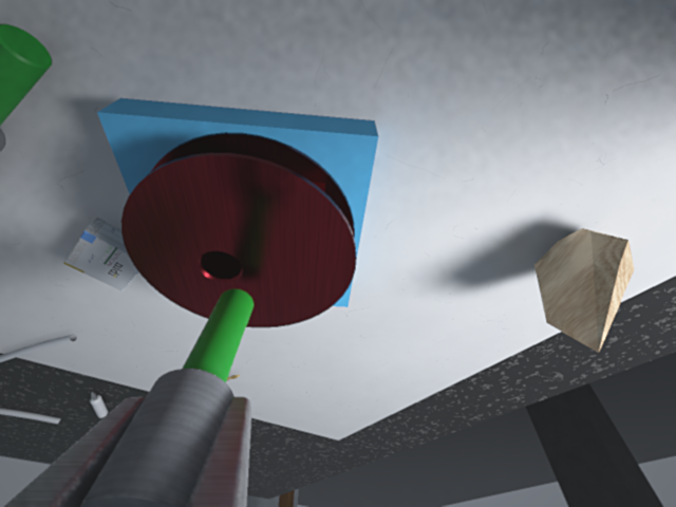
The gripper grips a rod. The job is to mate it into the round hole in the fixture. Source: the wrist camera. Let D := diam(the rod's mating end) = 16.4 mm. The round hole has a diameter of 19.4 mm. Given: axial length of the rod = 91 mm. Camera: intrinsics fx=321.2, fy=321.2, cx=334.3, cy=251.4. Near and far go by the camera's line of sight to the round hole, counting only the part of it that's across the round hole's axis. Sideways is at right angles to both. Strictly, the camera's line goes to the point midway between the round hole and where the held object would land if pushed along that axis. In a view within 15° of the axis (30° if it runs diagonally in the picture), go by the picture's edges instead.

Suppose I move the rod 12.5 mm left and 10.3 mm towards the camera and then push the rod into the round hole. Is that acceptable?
No. Swing the rod's back end 5° right and 14° away from the camera, pivoting on its tip. Then make that move, and guide it straight in.

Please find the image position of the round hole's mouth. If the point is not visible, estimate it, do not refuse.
(220, 267)

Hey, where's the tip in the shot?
(236, 302)

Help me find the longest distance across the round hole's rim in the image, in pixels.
42

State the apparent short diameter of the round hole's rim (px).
27

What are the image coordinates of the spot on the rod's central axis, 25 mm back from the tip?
(221, 336)

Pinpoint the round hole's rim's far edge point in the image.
(216, 279)

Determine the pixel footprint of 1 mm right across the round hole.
2.2

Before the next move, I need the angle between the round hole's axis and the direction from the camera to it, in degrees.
48

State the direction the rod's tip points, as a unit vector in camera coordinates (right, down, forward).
[-0.01, -0.45, 0.89]

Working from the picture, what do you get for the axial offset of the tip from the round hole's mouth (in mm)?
9.6

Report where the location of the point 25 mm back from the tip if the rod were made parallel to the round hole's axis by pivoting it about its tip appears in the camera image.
(223, 347)

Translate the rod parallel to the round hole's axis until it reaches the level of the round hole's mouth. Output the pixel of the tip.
(241, 287)

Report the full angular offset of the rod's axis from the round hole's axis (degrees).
15
